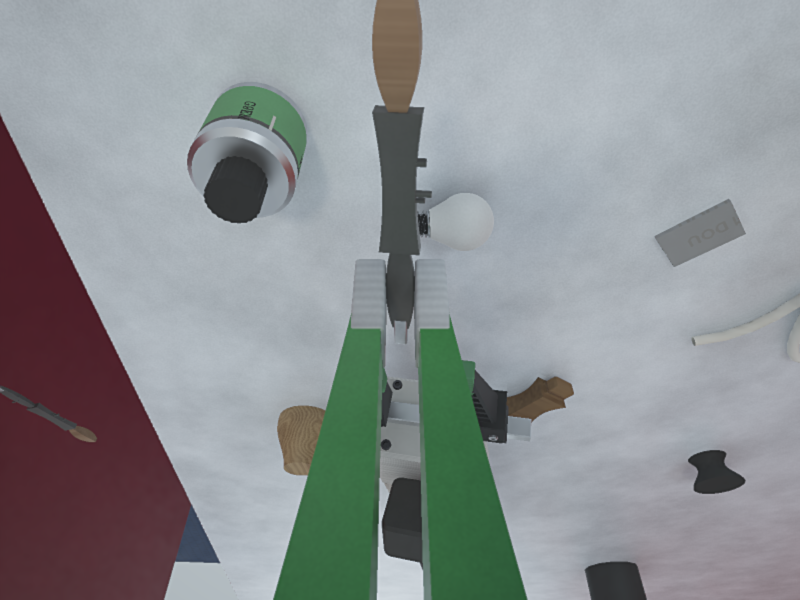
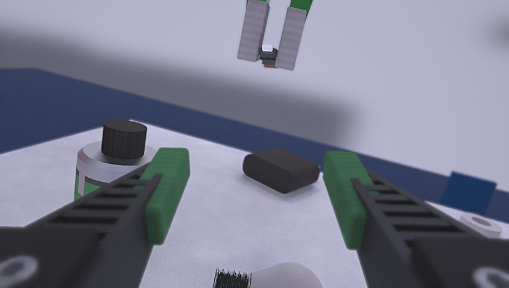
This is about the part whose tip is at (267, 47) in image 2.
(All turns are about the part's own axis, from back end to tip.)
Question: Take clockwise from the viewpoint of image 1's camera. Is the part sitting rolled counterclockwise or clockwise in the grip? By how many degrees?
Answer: 8° clockwise
